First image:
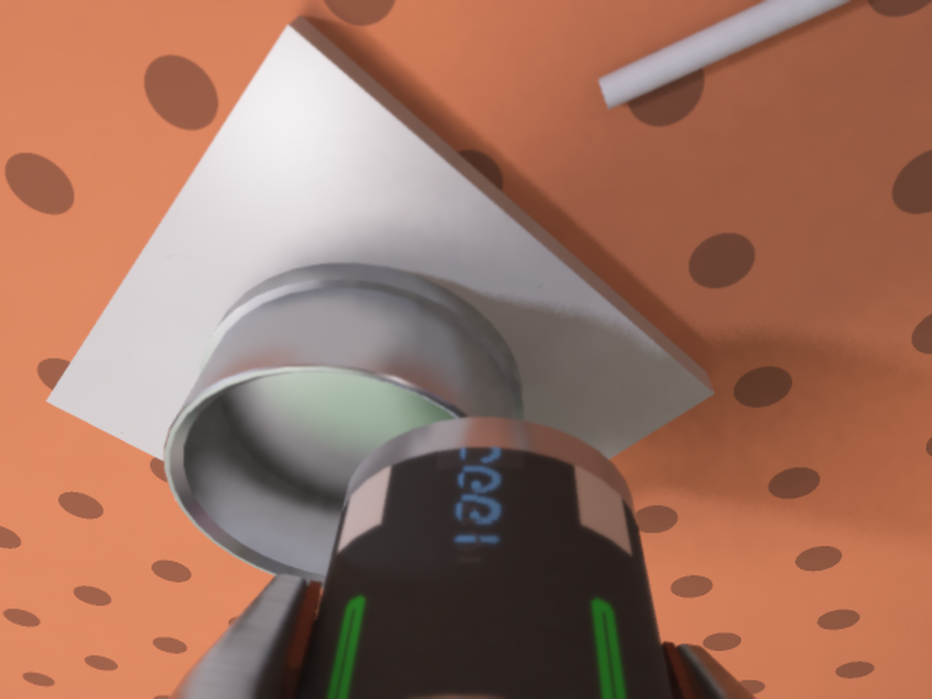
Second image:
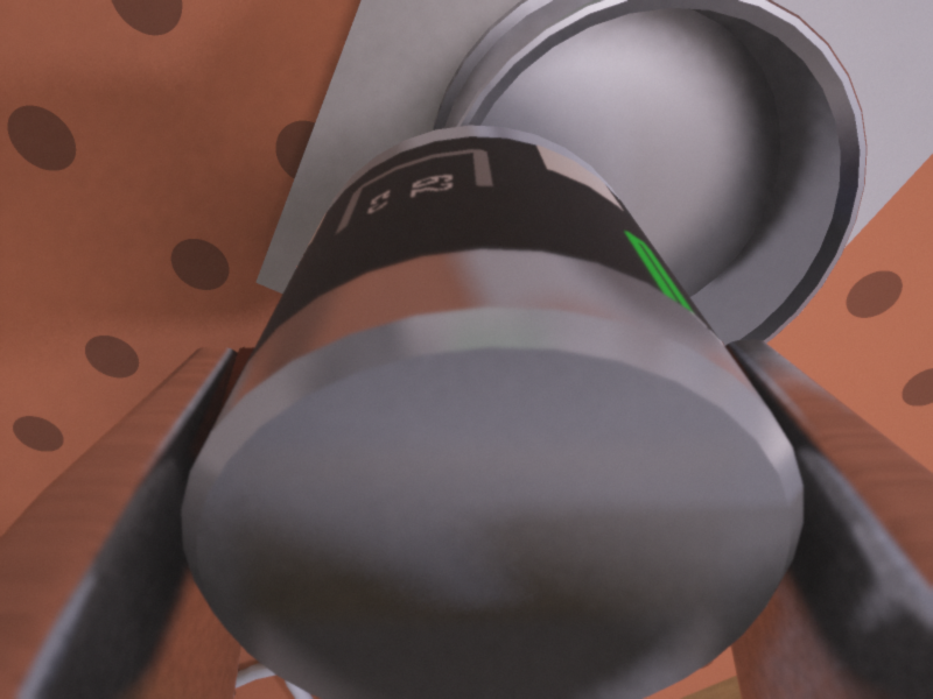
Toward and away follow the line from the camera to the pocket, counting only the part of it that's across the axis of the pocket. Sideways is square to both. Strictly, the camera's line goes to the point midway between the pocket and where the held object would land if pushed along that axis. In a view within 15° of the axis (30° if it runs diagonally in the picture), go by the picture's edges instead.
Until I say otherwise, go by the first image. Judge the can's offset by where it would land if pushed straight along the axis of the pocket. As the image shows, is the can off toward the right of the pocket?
Yes
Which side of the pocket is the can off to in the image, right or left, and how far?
Right, 30.4 mm
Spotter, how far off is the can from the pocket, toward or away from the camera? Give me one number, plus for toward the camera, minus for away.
+6.6 mm
